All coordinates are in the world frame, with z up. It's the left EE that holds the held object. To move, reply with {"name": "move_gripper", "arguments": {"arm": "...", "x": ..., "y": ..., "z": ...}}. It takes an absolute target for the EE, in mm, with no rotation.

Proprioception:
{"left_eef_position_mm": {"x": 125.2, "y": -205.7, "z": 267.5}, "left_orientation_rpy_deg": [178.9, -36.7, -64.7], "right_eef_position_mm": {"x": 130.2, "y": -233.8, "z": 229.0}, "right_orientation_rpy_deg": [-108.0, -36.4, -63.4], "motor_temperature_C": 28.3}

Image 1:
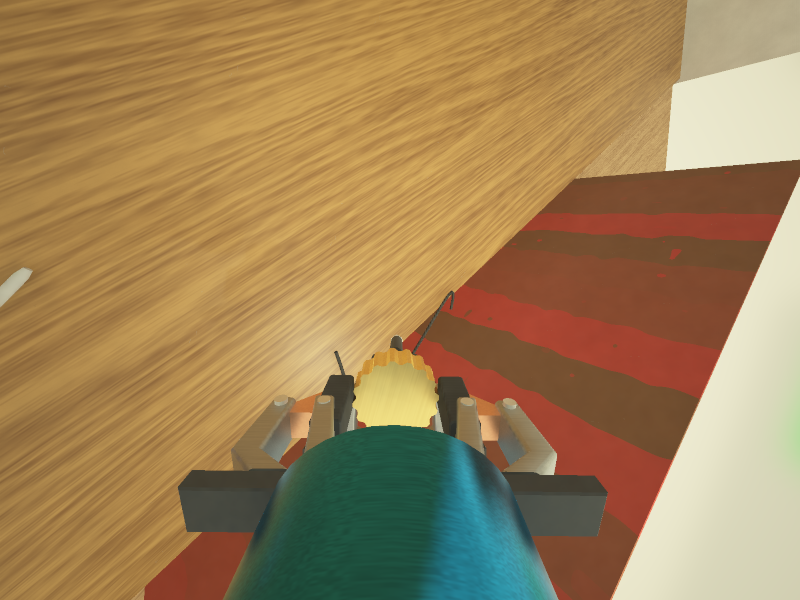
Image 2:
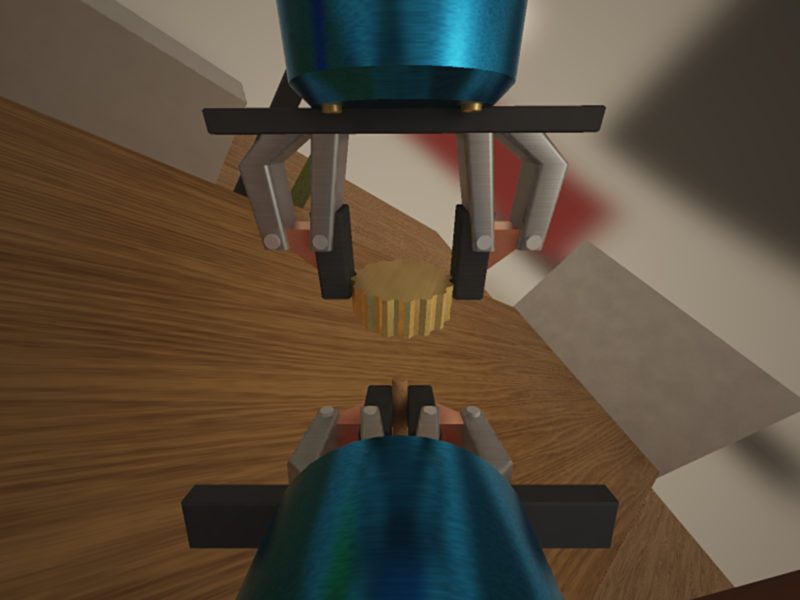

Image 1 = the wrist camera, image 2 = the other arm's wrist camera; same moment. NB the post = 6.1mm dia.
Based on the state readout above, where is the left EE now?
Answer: {"x": 125.2, "y": -205.7, "z": 267.5}
